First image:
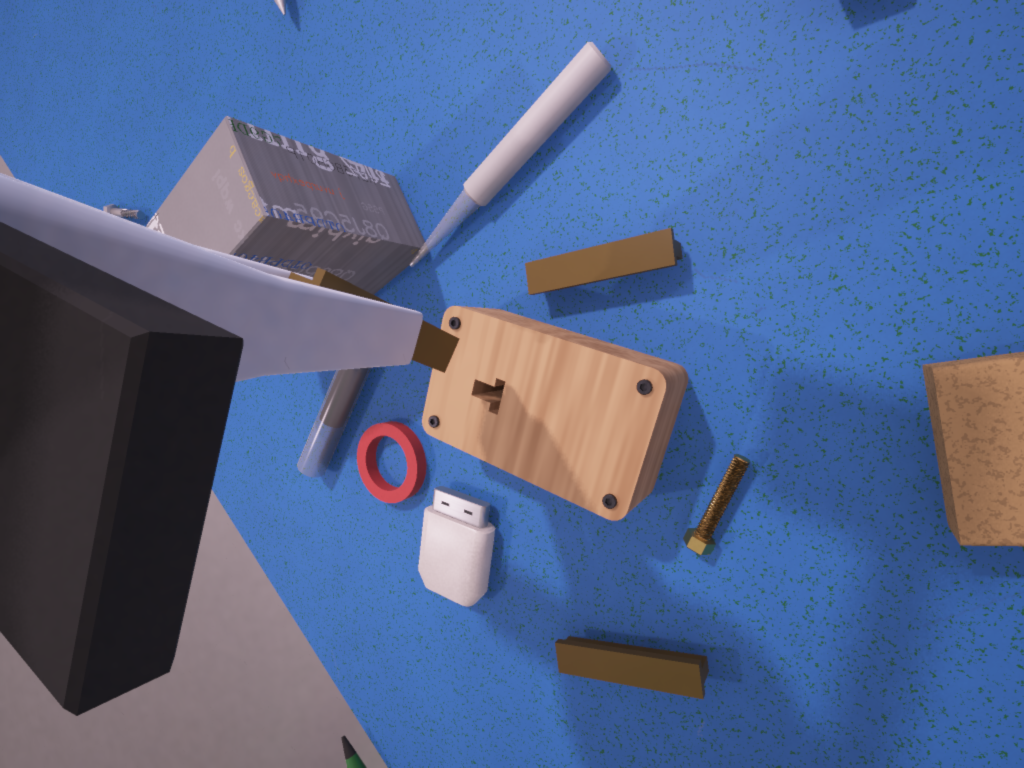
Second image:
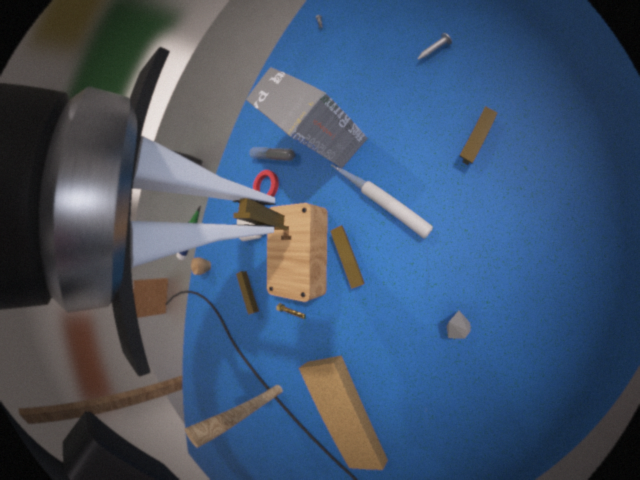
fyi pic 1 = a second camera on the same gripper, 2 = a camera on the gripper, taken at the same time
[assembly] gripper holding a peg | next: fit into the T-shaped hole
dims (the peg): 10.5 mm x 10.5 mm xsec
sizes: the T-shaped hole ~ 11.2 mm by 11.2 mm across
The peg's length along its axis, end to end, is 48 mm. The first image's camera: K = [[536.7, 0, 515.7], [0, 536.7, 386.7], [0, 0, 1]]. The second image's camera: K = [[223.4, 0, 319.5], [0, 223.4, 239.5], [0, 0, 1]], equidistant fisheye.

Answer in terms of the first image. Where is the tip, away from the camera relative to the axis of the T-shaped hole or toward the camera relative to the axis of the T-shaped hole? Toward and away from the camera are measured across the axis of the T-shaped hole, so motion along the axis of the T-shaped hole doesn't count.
Away
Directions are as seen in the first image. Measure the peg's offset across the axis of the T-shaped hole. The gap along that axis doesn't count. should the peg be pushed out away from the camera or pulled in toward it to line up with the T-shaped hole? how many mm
pulled in toward the camera, 0.9 mm
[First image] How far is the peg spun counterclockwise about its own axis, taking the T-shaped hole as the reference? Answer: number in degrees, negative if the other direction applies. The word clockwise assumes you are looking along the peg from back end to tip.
-2
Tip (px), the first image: [439, 350]
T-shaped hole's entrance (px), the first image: [487, 392]
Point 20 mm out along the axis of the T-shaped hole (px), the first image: [448, 399]
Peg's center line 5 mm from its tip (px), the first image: [428, 345]
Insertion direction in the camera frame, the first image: [0.50, -0.09, 0.86]
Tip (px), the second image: [281, 222]
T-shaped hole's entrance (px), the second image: [286, 233]
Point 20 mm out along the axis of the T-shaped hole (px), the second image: [268, 232]
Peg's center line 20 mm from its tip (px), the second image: [267, 217]
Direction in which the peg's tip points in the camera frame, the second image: [0.26, 0.09, 0.96]
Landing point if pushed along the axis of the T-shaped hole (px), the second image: [298, 224]
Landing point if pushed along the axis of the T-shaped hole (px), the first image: [480, 348]
